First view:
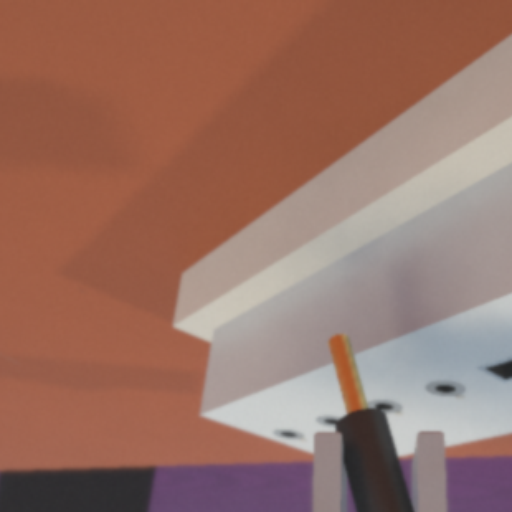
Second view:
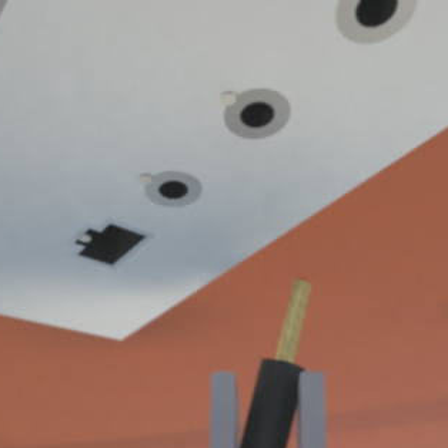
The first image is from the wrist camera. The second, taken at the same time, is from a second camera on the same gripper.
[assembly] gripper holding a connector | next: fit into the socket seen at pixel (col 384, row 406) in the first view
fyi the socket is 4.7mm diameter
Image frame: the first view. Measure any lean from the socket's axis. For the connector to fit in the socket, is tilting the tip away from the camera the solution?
No
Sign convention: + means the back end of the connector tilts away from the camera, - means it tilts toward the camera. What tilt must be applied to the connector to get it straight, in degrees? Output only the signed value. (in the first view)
+10
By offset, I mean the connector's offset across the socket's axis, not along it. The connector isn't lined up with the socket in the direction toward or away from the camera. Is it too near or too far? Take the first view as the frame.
Too near
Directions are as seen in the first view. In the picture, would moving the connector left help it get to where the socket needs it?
No
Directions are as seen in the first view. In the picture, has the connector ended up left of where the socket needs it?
Yes
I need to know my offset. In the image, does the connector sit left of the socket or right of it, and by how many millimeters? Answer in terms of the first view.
Left of it, 11.1 mm
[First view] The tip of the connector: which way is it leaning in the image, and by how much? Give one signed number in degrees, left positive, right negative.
19°
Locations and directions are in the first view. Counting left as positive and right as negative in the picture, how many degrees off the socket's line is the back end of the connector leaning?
-19°
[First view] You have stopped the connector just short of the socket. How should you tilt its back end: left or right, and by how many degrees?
Left, 19°
